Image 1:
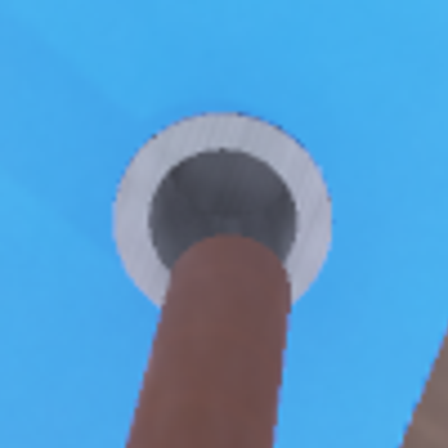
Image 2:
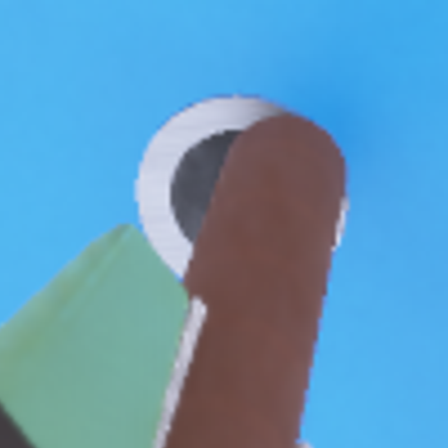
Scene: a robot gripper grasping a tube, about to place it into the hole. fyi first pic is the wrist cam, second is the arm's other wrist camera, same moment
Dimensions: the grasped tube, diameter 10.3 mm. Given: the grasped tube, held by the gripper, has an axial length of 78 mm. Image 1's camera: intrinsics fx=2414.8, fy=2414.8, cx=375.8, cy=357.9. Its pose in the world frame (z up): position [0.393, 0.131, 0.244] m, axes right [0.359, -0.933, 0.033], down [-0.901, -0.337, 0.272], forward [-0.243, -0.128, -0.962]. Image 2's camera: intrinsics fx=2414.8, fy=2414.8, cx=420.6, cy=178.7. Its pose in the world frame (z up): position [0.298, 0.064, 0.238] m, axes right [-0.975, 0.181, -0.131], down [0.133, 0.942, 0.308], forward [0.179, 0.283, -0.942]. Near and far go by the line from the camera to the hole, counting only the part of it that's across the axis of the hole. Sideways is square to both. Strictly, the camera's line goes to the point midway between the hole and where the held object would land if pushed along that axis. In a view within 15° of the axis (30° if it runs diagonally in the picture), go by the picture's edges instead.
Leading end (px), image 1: (229, 293)
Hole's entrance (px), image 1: (223, 222)
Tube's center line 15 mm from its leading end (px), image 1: (217, 359)
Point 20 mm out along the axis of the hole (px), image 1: (215, 280)
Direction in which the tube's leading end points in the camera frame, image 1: [0.01, -0.36, 0.93]
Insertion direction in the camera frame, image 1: [-0.03, -0.27, 0.96]
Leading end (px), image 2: (285, 174)
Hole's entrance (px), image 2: (241, 199)
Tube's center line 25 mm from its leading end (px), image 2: (258, 273)
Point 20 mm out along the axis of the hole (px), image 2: (189, 281)
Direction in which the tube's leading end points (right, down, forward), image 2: [0.03, -0.30, 0.95]
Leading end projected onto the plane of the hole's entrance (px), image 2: (291, 164)
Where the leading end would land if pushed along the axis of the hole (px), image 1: (230, 286)
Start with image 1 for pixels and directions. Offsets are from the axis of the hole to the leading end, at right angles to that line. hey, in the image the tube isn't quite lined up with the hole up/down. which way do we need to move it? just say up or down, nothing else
up
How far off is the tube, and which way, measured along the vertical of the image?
5 mm toward the bottom
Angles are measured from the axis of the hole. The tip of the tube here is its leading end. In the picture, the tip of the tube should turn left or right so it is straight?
left
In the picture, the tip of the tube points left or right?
right
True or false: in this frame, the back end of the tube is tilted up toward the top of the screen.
False
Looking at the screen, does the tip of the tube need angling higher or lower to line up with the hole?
Lower
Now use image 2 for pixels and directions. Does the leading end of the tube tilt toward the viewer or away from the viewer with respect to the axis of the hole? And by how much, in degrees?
4 degrees away
